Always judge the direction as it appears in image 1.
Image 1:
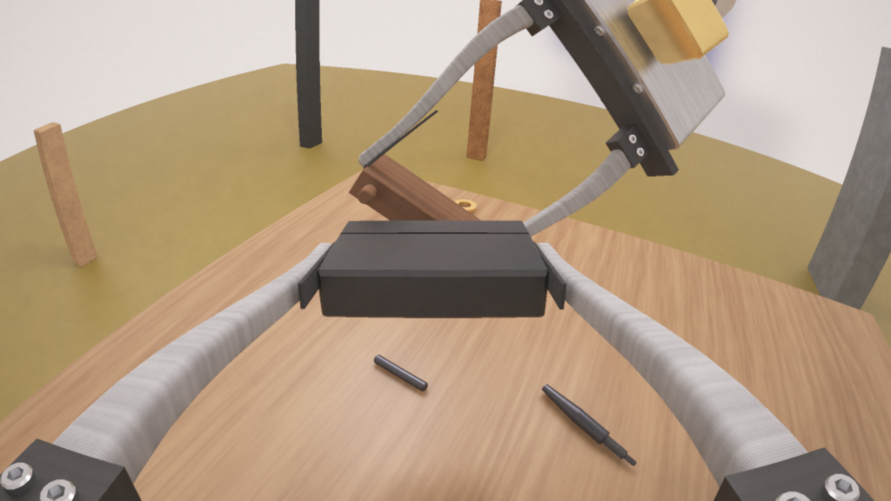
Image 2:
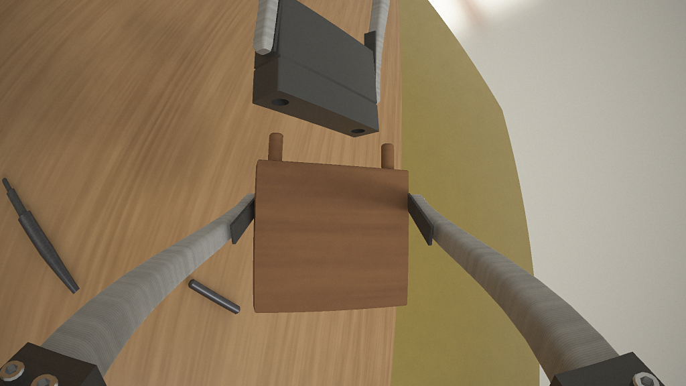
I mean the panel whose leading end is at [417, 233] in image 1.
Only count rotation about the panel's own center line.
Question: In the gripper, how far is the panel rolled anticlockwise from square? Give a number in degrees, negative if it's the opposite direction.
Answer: 17

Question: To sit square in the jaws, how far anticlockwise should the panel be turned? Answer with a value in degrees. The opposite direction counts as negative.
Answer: -17
